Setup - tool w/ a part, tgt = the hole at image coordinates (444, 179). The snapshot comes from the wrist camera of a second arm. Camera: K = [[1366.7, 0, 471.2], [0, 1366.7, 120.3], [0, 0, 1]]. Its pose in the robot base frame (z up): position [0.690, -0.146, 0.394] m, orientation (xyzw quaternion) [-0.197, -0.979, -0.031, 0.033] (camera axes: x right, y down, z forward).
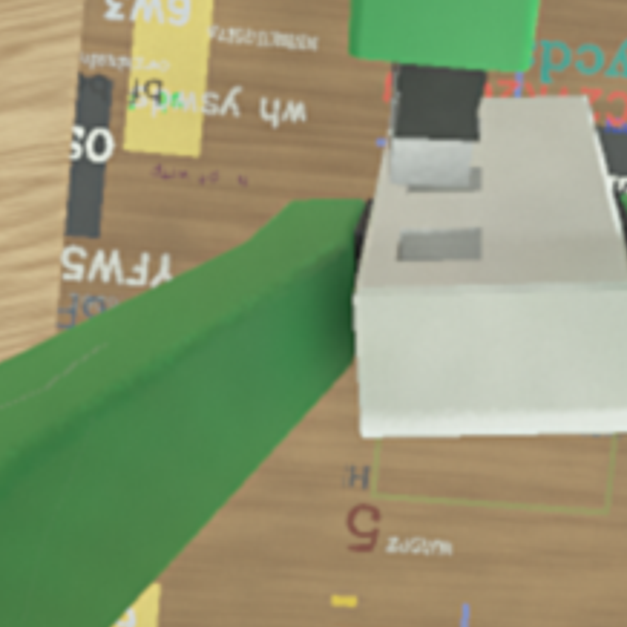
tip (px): [427, 164]
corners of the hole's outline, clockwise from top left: [409, 167], [481, 166], [481, 191], [405, 193]
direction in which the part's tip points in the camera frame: [-0.10, 0.84, 0.54]
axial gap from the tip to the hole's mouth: 10.0 mm
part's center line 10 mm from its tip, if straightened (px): [423, 67]
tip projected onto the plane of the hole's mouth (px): [430, 257]
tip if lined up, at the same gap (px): [441, 98]
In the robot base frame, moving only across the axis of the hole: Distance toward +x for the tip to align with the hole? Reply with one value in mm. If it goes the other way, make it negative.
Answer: -4.7
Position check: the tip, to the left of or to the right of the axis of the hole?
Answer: left
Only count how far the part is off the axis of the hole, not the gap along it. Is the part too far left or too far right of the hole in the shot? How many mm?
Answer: Left, 1.8 mm
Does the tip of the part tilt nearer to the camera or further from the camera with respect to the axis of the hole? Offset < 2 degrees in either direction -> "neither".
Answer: further
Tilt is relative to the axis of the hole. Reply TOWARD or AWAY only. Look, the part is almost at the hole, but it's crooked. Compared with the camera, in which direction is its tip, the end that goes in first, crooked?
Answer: AWAY
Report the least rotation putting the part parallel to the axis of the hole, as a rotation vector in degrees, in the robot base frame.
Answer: [15, -4, 5]
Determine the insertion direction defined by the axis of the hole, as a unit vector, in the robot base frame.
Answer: [0.33, 0.91, -0.25]
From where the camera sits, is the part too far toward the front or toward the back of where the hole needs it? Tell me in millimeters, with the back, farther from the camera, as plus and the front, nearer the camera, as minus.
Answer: -22.8 mm
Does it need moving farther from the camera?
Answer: Yes.
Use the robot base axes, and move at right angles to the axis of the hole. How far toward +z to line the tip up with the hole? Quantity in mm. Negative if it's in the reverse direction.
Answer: -21.9
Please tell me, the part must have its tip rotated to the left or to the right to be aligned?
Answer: To the right.
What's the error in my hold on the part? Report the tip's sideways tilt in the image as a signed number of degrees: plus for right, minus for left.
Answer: -6°
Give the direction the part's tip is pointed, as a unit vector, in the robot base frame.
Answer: [0.39, 0.77, -0.50]
